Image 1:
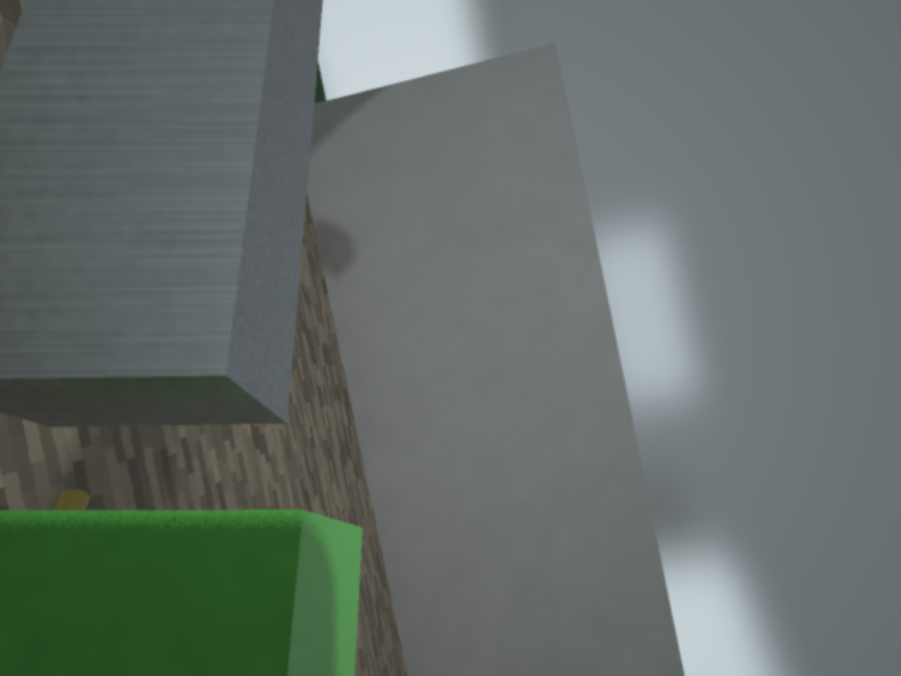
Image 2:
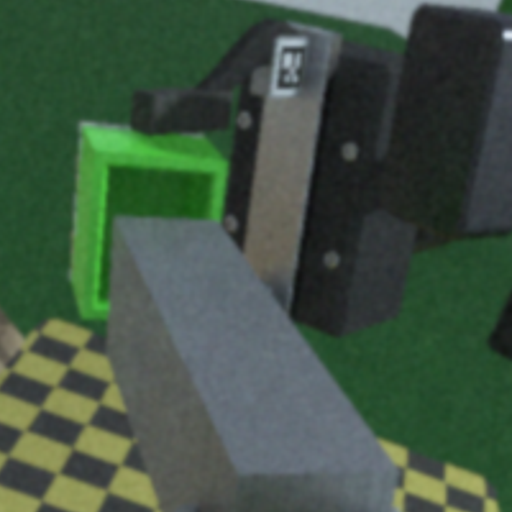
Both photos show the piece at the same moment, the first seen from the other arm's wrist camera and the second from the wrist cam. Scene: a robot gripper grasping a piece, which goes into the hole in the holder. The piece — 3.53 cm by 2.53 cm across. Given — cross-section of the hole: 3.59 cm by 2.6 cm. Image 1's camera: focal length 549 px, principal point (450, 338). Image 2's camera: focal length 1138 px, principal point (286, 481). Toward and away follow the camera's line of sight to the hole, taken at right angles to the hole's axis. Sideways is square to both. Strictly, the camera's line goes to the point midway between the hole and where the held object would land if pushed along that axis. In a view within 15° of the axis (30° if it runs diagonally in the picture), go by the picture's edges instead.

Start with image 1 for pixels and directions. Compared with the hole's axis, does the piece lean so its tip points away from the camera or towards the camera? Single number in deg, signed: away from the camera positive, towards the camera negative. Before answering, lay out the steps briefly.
Tip at (123, 405)
50 mm back along its center line: (182, 101)
If it were straight, that would be at (191, 106)
The difference has a component of 1.6 px towards the camera
At about 4.18 px/mm, that's 1.6 / 4.18 = 0.4 mm
Its tail end leans asin(0.4 / 50) = 0° that way
Final answer: 0
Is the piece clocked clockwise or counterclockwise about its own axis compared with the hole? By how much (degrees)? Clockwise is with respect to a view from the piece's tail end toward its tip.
2 degrees counterclockwise
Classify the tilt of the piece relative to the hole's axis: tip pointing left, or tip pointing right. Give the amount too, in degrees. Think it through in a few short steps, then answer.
Tip at (123, 405)
50 mm back along its center line: (182, 101)
If it were straight, that would be at (191, 106)
The difference has a component of 9.5 px left
At about 7.12 px/mm, that's 9.5 / 7.12 = 1.3 mm
Its tail end leans asin(1.3 / 50) = 1° that way, so its tip points right
Final answer: 1 degree right
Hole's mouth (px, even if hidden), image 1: (160, 521)
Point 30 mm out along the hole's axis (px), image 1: (202, 295)
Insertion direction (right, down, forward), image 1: [0.00, 0.93, -0.37]
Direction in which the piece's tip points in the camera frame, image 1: [0.02, 0.94, -0.35]
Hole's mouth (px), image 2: (153, 241)
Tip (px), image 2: (160, 288)
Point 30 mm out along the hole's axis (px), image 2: (173, 280)
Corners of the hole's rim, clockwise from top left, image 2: (108, 166), (212, 175), (195, 311), (97, 306)
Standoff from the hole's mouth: 14.2 mm
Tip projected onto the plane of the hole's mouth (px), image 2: (152, 270)
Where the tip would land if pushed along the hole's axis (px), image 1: (97, 521)
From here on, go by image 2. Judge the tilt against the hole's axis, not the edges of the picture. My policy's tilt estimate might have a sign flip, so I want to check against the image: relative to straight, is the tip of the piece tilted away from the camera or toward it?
The tip is tilted toward the camera.
